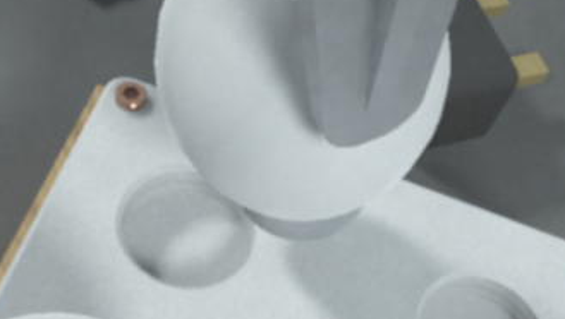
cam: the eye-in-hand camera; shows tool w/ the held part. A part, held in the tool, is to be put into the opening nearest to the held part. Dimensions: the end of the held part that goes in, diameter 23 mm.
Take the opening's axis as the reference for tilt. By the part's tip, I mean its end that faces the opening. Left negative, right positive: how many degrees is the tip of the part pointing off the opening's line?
10°
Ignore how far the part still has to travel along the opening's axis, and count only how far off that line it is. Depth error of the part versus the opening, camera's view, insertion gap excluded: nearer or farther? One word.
farther
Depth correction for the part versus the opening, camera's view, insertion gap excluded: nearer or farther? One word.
nearer
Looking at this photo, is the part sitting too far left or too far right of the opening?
It's sitting too far right.
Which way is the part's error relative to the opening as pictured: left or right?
Right
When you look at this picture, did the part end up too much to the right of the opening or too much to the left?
right
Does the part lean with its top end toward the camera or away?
toward
